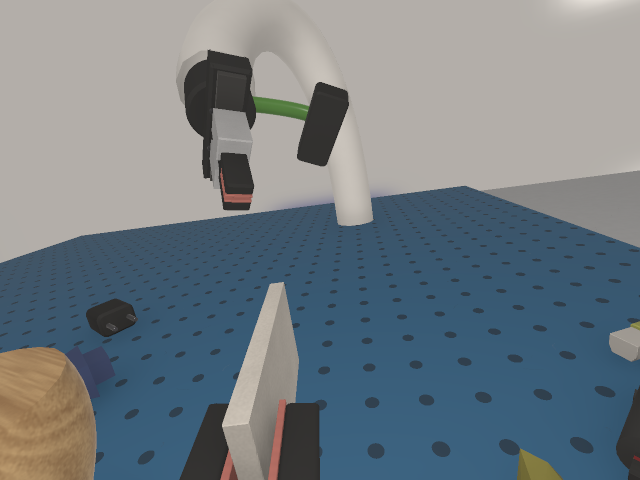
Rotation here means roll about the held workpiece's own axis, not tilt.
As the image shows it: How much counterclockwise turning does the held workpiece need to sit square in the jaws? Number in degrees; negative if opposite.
-8

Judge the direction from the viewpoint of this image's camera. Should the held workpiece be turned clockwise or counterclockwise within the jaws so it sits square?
Clockwise
